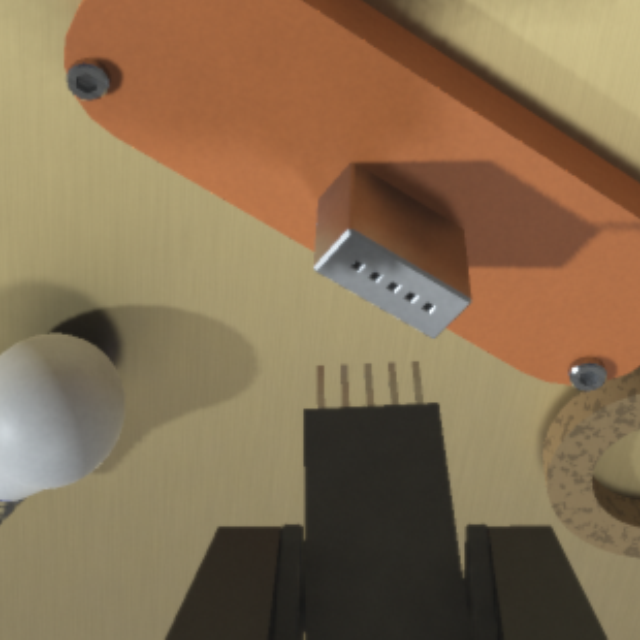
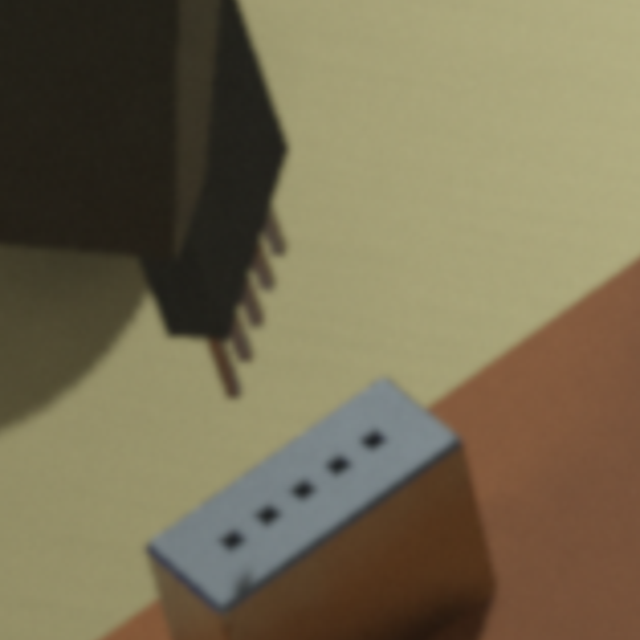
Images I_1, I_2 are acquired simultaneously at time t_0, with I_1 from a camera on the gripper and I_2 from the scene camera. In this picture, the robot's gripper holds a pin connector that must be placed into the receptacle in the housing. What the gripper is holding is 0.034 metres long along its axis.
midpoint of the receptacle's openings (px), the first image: (393, 287)
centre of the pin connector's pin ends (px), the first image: (367, 366)
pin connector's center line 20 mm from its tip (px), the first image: (379, 525)
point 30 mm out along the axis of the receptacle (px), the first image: (398, 501)
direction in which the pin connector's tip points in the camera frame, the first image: [-0.04, -0.51, 0.86]
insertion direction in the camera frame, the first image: [0.01, -0.48, 0.88]
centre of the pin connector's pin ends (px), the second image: (257, 322)
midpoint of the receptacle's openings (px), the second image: (303, 490)
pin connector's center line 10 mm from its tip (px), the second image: (217, 210)
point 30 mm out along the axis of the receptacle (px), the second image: (208, 134)
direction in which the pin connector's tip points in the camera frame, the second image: [0.07, 0.63, 0.77]
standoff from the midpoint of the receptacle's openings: 11 mm
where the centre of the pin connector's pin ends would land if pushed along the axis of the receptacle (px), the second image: (291, 448)
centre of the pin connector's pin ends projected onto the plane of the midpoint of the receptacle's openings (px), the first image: (368, 297)
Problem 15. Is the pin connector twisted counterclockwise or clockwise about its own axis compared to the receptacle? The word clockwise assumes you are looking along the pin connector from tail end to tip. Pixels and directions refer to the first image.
counterclockwise
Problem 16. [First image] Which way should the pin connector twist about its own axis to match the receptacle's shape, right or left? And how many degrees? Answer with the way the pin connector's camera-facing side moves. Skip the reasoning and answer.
right, 37 deg
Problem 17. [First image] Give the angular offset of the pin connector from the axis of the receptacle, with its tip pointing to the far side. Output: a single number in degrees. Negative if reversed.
-2
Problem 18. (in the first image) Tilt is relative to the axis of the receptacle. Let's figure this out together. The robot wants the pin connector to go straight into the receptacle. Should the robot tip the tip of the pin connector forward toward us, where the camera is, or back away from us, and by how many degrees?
Back away from us, 2 degrees.
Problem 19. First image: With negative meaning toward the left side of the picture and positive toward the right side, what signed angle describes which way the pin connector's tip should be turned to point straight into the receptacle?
+3°
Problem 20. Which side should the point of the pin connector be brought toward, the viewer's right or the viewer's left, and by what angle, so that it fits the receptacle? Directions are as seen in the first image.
The viewer's right, 3°
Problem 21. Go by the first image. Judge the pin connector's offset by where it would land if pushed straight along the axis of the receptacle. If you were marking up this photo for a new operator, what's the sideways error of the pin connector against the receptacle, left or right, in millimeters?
Left, 3 mm
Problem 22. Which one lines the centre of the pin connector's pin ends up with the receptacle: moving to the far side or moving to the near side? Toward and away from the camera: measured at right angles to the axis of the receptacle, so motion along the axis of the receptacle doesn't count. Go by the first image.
near side
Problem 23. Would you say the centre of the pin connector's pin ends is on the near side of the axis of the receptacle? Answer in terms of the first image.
no
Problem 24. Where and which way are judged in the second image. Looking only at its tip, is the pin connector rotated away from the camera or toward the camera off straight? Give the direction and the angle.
Away from the camera, 2°
